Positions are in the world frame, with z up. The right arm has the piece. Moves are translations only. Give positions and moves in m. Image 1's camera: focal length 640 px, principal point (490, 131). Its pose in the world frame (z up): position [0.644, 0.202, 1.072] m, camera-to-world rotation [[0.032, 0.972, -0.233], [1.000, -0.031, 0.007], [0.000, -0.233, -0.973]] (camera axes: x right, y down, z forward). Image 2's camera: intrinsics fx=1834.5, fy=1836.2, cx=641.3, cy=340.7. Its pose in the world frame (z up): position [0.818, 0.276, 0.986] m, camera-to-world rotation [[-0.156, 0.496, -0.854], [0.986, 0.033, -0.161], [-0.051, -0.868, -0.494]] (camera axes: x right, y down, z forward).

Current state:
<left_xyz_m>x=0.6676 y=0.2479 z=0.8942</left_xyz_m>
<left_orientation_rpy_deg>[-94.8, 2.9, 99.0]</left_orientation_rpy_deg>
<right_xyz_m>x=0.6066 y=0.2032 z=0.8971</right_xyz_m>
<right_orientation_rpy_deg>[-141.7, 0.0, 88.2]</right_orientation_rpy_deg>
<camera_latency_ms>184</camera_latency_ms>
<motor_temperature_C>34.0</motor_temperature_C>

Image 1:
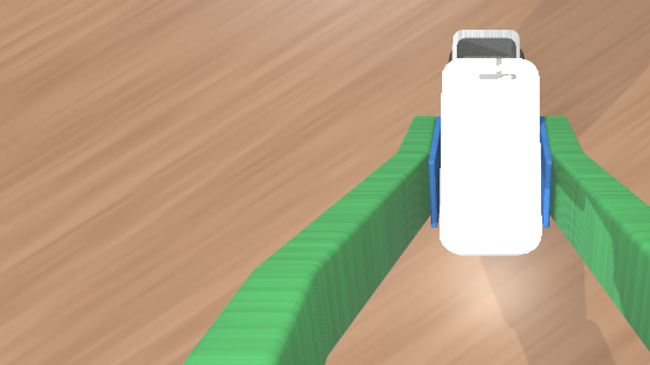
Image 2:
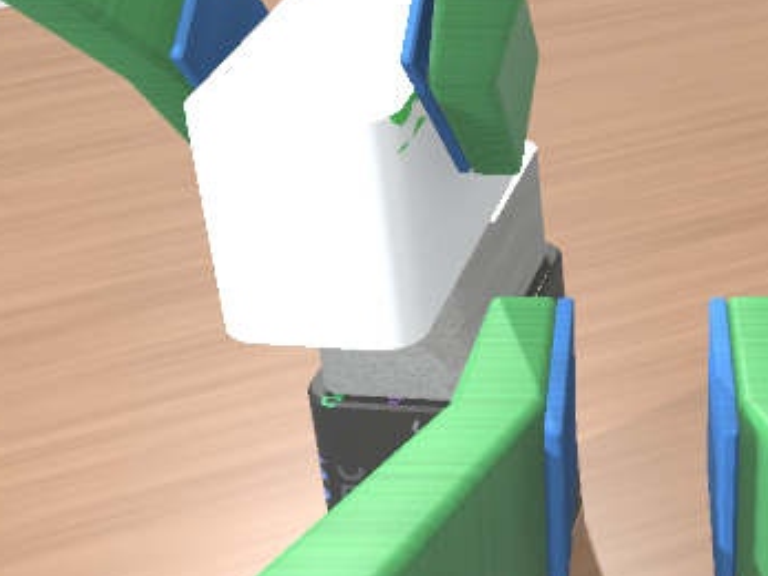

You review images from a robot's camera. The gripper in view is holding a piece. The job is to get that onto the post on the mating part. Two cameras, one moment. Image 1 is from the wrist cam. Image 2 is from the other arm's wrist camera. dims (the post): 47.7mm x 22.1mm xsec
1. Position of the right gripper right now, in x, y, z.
x=0.6066 y=0.2032 z=0.8971

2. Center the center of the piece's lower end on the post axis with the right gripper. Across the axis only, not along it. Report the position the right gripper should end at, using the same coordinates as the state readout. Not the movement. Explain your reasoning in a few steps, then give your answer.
Now at x=0.6066 y=0.2032 z=0.8971
Move by x=-0.0242 y=-0.0003 z=0.0000
x: 0.6066 - 0.0242 = 0.5824
y: 0.2032 - 0.0003 = 0.2029
z: 0.8971 + 0.0000 = 0.8971
=> x=0.5824 y=0.2029 z=0.8971
